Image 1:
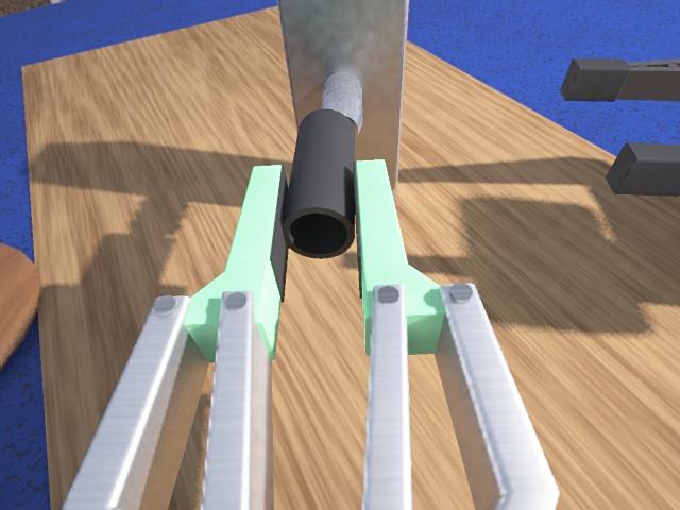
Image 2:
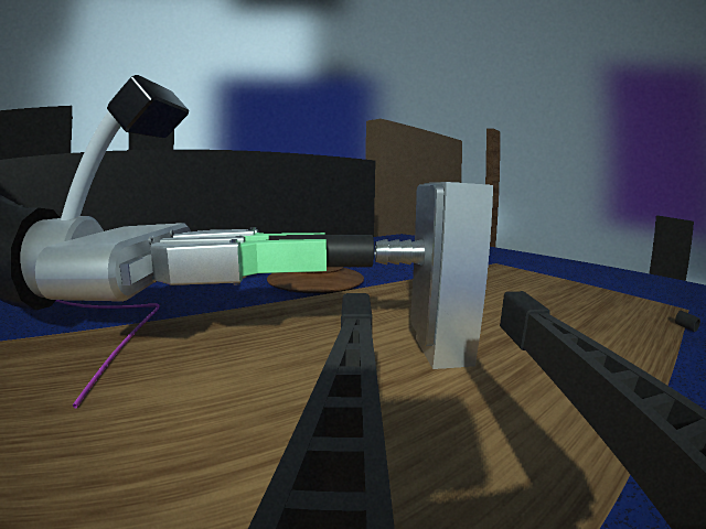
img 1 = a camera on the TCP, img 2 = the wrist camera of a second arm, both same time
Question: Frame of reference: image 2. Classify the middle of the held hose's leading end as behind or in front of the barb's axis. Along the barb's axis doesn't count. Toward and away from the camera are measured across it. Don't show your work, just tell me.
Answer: behind
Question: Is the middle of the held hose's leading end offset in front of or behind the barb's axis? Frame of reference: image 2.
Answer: behind
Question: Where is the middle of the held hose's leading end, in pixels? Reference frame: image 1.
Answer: (326, 134)
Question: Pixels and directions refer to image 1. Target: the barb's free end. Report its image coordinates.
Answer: (340, 131)
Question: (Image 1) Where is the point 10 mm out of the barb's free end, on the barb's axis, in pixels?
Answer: (340, 147)
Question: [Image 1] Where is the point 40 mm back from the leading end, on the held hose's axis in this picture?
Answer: (320, 210)
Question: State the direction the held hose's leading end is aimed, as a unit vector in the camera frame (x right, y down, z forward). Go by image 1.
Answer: [0.02, -0.74, 0.67]
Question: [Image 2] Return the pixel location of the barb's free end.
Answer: (375, 251)
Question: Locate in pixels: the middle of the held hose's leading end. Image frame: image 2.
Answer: (372, 251)
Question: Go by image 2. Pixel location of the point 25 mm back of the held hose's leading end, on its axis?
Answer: (332, 250)
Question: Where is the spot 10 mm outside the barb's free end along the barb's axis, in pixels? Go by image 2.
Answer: (359, 251)
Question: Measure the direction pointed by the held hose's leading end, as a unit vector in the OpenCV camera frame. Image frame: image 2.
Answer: [1.00, 0.00, 0.06]
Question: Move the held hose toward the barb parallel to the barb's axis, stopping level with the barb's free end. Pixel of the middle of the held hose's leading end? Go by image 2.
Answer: (374, 251)
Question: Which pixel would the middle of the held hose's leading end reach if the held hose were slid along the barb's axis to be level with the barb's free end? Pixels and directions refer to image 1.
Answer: (326, 132)
